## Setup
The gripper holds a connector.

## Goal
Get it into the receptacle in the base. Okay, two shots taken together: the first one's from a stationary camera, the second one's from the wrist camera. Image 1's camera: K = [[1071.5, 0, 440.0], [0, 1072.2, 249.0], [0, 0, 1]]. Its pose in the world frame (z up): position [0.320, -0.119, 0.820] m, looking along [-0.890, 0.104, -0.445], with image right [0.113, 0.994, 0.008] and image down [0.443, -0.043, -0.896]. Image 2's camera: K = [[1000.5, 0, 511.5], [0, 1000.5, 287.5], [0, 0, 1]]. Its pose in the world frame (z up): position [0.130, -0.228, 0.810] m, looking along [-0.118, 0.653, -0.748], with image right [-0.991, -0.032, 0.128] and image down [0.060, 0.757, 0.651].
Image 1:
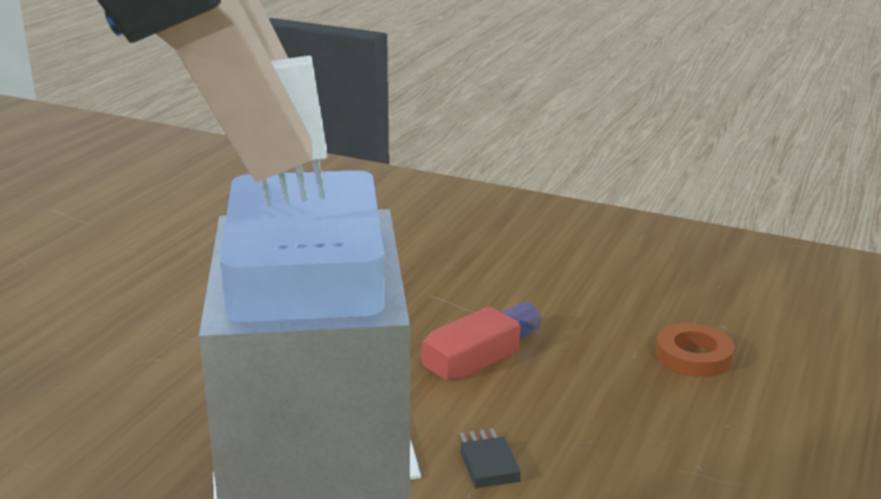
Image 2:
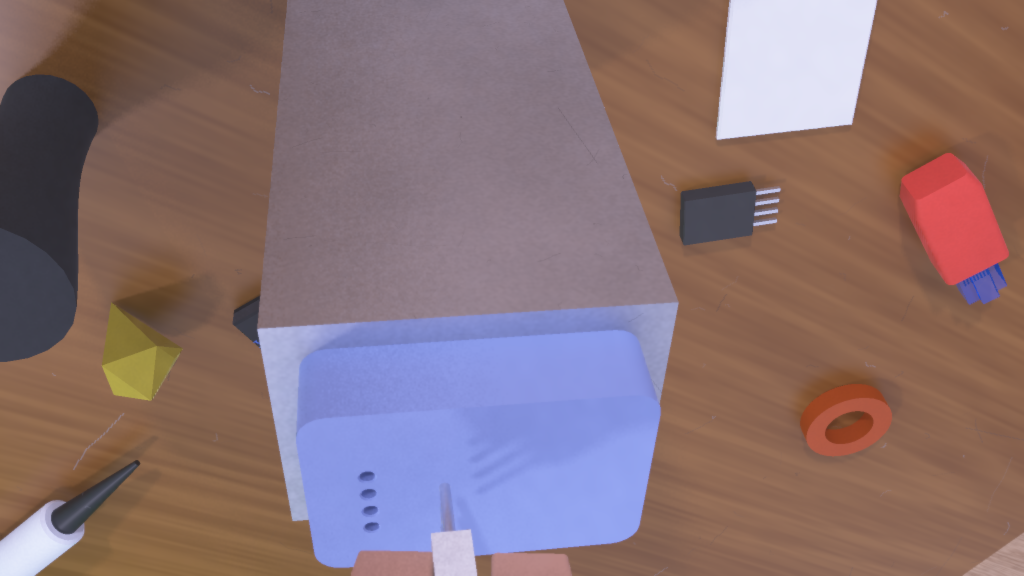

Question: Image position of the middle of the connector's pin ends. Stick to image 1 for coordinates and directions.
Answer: (295, 201)

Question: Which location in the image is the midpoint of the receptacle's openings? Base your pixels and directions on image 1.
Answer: (310, 245)

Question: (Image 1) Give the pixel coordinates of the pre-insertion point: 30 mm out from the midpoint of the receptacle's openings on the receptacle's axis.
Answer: (302, 94)

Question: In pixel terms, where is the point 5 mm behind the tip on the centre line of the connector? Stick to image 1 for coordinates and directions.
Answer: (291, 178)

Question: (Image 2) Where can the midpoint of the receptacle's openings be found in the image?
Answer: (369, 503)

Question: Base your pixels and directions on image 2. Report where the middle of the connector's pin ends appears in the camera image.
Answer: (445, 516)

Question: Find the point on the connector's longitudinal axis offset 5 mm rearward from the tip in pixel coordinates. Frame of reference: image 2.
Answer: (448, 547)

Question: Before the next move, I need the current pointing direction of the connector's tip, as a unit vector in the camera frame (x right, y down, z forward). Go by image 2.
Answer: [-0.14, -0.56, 0.82]

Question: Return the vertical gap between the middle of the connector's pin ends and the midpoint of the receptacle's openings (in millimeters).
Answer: 5.0 mm

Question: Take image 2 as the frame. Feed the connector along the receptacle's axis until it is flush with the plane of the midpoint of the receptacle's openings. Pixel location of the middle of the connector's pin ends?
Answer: (442, 484)

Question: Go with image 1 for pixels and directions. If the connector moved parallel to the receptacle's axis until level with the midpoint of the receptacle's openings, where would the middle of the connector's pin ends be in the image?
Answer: (297, 224)

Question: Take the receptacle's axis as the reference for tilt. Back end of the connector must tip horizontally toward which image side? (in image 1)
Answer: Right

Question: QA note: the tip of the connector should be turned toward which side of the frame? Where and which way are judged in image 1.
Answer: Left

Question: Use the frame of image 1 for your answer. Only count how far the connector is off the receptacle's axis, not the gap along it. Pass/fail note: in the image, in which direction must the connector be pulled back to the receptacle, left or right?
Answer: Right

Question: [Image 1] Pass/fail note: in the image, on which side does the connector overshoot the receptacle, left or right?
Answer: Left

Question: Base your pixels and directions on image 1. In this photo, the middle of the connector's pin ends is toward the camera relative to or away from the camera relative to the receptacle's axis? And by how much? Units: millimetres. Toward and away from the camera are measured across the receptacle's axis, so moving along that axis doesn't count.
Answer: Away, 9.5 mm

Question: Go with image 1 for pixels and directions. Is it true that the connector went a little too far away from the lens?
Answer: Yes

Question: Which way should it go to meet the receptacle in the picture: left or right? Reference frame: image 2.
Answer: Left

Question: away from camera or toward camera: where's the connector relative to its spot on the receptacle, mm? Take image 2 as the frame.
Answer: toward camera, 2.6 mm

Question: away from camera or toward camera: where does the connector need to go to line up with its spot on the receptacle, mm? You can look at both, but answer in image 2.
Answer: away from camera, 2.6 mm
